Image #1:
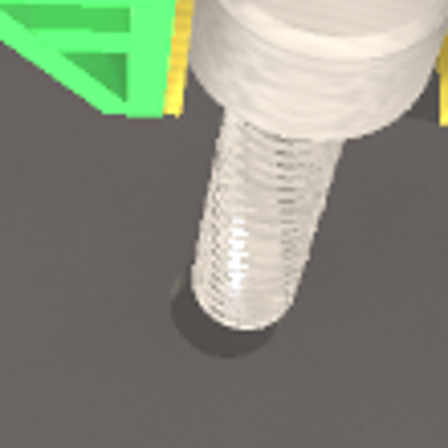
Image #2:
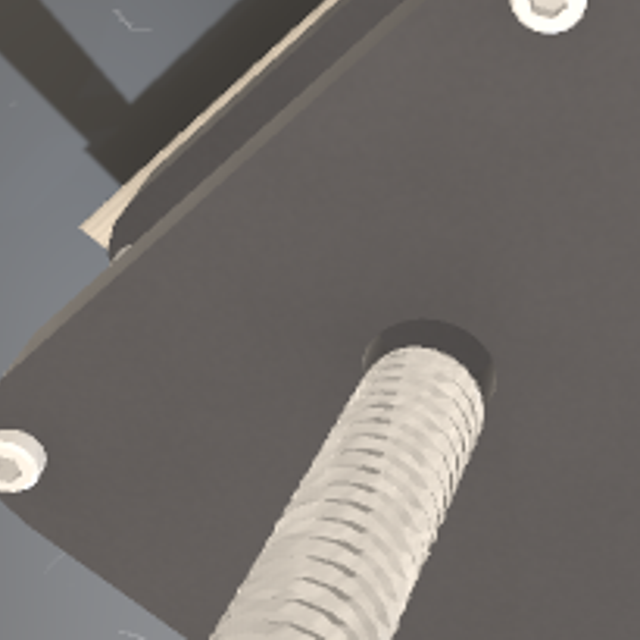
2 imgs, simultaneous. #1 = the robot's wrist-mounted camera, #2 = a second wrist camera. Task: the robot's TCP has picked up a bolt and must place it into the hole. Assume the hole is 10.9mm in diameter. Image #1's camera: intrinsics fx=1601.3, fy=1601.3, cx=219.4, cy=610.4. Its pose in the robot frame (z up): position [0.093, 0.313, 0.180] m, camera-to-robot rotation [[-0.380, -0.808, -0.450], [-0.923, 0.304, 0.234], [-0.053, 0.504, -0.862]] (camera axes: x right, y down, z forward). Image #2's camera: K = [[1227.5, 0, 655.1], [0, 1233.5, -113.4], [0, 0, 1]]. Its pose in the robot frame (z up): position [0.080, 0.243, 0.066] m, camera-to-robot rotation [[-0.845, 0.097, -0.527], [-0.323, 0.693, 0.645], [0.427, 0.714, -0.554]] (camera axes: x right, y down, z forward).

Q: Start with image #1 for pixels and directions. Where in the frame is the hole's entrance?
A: (226, 304)

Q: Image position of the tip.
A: (243, 285)

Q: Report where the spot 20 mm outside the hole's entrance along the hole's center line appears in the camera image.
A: (246, 219)

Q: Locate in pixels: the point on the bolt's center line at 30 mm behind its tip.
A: (294, 83)

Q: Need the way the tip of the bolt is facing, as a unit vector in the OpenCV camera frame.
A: [-0.12, 0.33, 0.94]

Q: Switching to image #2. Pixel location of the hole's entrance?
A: (428, 374)

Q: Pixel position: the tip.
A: (423, 400)

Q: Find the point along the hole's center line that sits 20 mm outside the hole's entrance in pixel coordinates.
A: (368, 593)

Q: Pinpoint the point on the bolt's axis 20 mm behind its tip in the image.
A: (322, 603)

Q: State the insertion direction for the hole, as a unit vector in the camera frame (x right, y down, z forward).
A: [0.02, -0.34, 0.94]

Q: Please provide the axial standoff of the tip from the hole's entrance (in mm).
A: 4.1 mm

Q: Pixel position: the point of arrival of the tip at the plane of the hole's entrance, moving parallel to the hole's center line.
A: (434, 362)

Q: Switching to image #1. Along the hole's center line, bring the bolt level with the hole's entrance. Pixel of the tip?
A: (239, 301)

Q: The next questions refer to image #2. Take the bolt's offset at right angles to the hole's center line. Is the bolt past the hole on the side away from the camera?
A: No

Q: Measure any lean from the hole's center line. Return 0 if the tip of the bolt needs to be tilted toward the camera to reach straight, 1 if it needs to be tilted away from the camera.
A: 0

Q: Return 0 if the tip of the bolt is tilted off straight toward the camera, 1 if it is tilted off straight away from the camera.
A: 1

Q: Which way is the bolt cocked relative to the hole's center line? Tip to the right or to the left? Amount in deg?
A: right, 8 degrees

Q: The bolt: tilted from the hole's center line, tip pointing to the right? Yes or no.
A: yes
